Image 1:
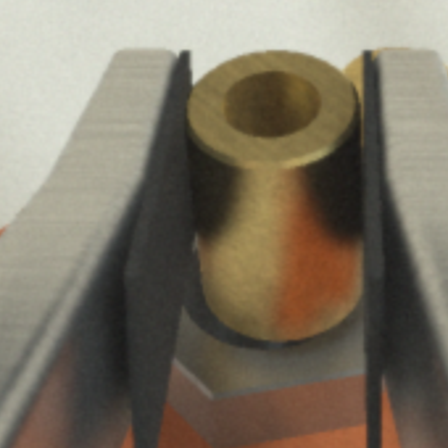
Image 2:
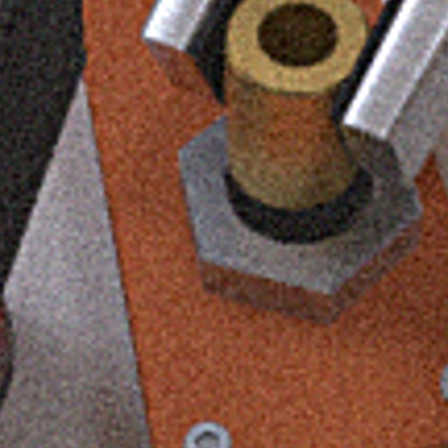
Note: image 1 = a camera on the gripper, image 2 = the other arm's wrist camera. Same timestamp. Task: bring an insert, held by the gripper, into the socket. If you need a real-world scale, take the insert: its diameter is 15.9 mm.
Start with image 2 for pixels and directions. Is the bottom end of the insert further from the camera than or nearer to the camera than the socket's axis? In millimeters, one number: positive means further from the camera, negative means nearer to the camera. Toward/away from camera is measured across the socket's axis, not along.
2.4
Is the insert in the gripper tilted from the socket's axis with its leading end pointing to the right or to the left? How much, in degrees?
left, 1 deg
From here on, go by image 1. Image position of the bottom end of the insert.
(283, 277)
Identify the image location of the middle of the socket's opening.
(267, 281)
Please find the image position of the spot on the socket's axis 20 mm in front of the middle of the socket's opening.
(259, 133)
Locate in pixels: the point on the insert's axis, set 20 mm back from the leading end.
(273, 127)
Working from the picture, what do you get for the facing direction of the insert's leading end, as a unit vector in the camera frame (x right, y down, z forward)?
[0.02, 0.78, 0.63]
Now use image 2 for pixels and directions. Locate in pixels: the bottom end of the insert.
(293, 149)
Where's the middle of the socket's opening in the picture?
(299, 179)
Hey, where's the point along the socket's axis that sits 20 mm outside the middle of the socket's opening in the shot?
(300, 82)
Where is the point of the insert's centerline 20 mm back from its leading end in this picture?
(297, 50)
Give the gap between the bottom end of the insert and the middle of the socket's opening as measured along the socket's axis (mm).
2.5 mm
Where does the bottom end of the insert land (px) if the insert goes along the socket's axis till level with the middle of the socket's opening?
(293, 161)
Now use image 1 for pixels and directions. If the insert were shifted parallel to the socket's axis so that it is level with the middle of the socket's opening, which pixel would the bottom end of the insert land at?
(284, 295)
